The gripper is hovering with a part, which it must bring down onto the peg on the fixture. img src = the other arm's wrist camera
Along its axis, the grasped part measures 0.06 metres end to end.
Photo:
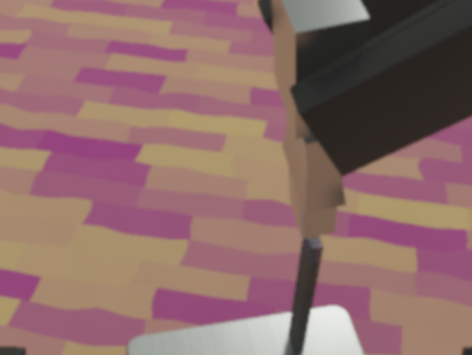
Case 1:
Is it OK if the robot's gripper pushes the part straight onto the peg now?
No. Tilt the part's top 5 deg right and 8 deg away from the camera, pivoting on its lower end. Shift the part 1.3 mm right. Then guide it straight on.
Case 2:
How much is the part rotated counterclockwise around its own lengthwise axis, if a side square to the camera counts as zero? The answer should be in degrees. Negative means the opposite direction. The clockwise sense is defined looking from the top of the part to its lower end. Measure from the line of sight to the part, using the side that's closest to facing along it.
16
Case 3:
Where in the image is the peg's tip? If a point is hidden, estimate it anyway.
(313, 236)
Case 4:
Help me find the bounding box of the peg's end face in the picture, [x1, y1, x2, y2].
[304, 225, 323, 248]
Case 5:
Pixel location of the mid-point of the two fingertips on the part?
(298, 88)
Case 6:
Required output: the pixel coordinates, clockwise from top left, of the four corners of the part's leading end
(288, 198), (321, 191), (336, 232), (302, 240)
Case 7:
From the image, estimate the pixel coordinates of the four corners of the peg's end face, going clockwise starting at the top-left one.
(304, 226), (315, 225), (323, 247), (312, 248)
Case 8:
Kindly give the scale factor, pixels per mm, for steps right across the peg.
4.0
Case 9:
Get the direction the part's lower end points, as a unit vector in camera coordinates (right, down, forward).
[0.09, 0.54, 0.84]
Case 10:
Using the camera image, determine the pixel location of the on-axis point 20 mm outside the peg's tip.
(323, 177)
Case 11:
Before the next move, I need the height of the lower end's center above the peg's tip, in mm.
7.8
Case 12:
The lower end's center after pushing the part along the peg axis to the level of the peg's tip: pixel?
(308, 237)
